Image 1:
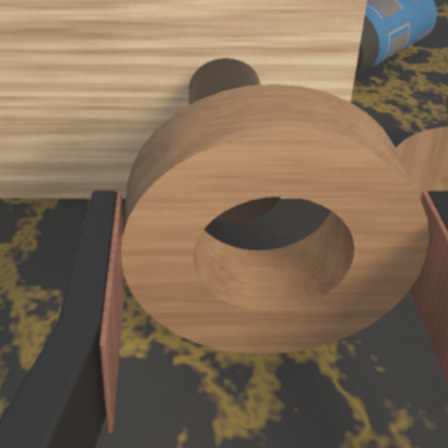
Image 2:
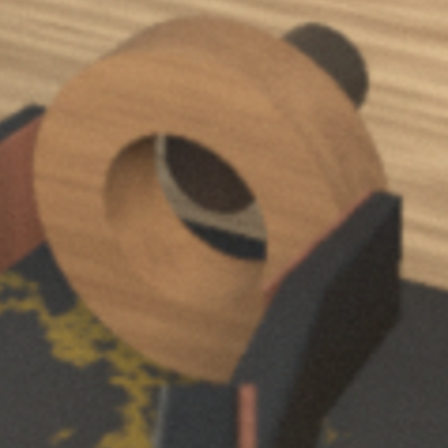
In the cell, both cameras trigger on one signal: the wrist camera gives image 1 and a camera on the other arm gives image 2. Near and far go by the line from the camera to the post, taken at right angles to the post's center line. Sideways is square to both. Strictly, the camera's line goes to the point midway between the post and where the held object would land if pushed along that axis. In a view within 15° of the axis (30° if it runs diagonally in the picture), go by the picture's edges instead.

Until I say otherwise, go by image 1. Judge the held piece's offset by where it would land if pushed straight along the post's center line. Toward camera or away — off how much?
1.7 mm away from the camera.

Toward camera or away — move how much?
1.7 mm toward the camera.

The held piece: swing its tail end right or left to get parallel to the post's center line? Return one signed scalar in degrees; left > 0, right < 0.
0

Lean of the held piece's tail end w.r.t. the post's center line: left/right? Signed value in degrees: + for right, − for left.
0
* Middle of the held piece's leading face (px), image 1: (263, 199)
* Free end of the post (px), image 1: (237, 189)
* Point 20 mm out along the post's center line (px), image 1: (246, 264)
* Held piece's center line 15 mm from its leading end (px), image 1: (273, 255)
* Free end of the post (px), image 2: (212, 161)
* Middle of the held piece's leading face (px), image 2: (233, 178)
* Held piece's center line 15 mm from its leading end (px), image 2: (185, 220)
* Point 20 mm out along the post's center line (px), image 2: (146, 215)
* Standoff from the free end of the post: 2.1 mm
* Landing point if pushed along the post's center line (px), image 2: (240, 173)
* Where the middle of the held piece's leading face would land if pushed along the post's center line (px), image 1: (262, 191)
